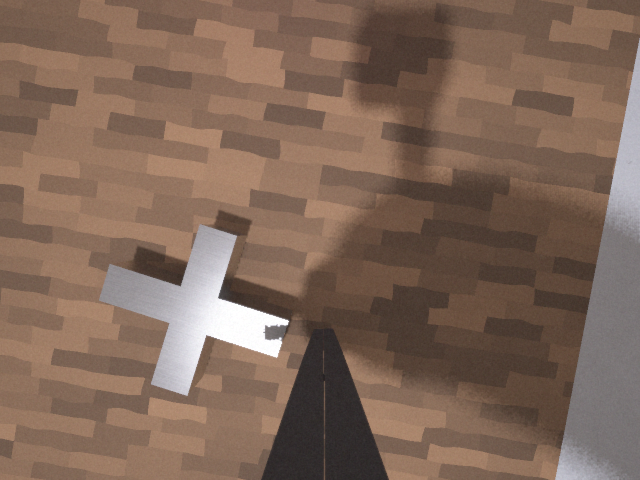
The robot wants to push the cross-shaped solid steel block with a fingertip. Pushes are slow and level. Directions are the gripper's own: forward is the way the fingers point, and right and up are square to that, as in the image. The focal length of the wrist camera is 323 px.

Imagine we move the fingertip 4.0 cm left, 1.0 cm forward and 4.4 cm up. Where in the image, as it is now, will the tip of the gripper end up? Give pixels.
(240, 252)

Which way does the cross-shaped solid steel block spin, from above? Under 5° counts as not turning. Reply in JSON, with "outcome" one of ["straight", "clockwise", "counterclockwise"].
{"outcome": "counterclockwise"}

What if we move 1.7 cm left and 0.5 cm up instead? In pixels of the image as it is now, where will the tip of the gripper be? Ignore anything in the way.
(288, 334)

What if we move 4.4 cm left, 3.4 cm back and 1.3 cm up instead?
(209, 364)

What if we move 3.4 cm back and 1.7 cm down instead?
(324, 429)

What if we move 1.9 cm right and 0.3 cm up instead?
(363, 338)

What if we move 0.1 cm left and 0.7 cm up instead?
(320, 331)
